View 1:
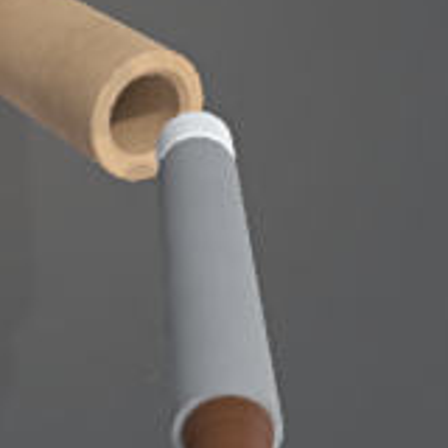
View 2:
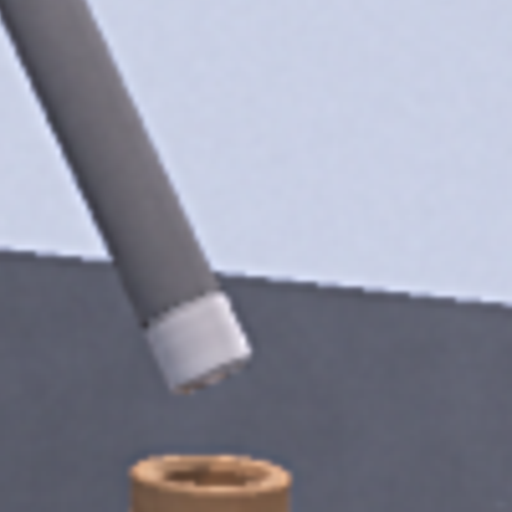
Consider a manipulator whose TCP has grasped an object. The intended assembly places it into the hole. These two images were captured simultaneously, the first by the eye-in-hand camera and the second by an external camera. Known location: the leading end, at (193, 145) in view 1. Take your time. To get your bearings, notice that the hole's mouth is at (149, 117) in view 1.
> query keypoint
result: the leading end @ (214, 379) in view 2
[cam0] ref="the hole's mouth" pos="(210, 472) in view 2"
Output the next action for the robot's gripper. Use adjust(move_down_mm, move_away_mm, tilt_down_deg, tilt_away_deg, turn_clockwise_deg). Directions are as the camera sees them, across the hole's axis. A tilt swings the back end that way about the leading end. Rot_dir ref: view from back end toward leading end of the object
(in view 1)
adjust(-0.1, -0.3, -17, 26, 0)
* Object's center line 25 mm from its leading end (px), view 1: (201, 220)
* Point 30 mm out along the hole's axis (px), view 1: (263, 189)
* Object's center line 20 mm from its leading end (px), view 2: (148, 237)
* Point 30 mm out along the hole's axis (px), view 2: (219, 240)
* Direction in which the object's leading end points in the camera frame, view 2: [0.41, 0.90, -0.16]
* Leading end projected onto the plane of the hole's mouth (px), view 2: (211, 472)
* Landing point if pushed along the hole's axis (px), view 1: (150, 119)
